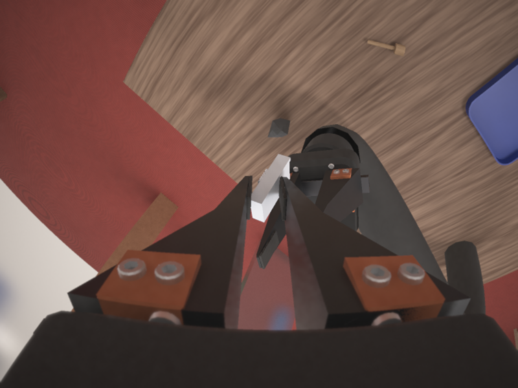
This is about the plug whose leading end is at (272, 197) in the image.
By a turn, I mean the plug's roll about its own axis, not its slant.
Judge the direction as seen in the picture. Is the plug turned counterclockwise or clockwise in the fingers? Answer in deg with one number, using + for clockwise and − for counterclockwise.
26
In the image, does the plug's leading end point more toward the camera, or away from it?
Away
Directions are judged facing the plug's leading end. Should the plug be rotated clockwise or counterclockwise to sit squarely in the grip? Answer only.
Clockwise
